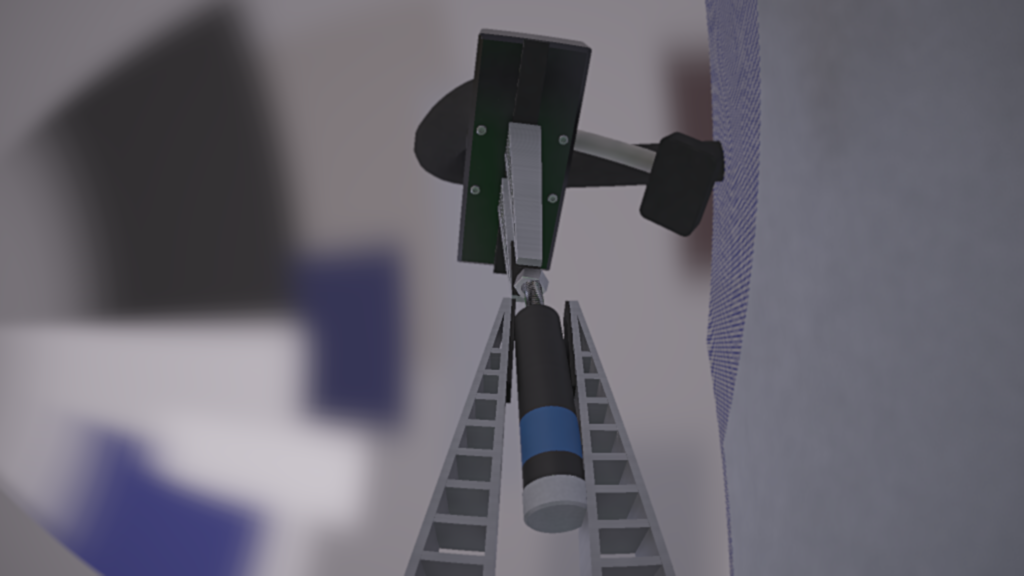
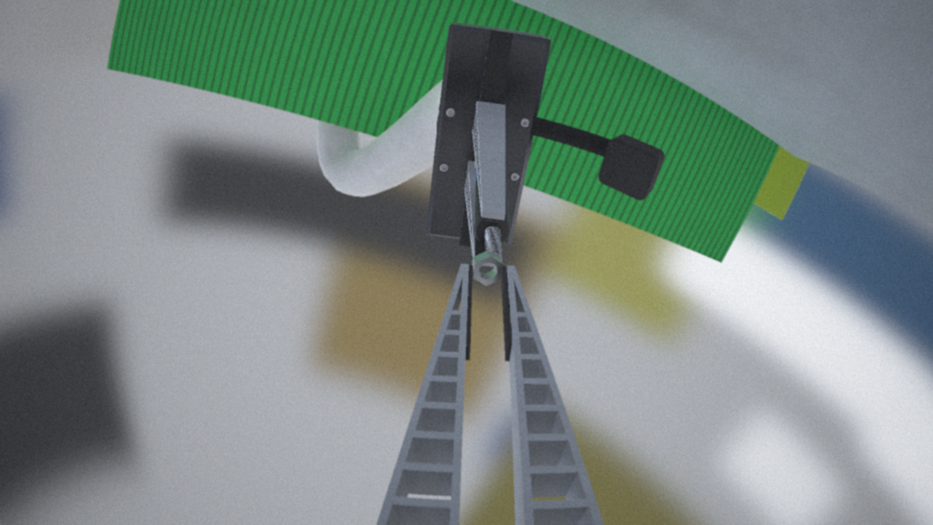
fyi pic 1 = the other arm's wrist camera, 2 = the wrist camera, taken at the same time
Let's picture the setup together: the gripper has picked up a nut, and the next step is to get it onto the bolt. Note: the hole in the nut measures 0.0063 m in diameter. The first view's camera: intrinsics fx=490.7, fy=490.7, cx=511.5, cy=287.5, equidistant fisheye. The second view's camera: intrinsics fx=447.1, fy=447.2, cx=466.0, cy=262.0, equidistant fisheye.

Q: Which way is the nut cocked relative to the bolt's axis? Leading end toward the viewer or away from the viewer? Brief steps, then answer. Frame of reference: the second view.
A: Leading end at (485, 264)
10 mm back along its center line: (490, 277)
If it were straight, that would be at (485, 283)
The difference has a component of 5.3 px toward the viewer
At about 2.34 px/mm, that's 5.3 / 2.34 = 2.3 mm
Its back end leans asin(2.3 / 10) = 13° that way, so its leading end points away from the viewer
So: Away

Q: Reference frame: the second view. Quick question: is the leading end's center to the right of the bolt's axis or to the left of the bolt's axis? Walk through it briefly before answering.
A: Leading end at (485, 264), bolt at (493, 259)
Gap along the axis ≈ 2.7 mm
Pushed straight on, it lands at (485, 260)
Its miss has a component of 8.1 px to the left
Scale that way ≈ 2.85 px/mm
Offset = 8.1 / 2.85 = 2.8 mm
So: Left
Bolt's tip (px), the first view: (532, 287)
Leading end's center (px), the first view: (530, 289)
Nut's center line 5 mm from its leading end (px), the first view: (532, 279)
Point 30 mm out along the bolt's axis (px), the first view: (527, 240)
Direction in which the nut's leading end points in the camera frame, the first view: [-0.22, 0.66, -0.72]
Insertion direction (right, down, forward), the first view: [0.03, 0.58, -0.81]
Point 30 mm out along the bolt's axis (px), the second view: (495, 320)
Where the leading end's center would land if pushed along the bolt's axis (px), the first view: (530, 294)
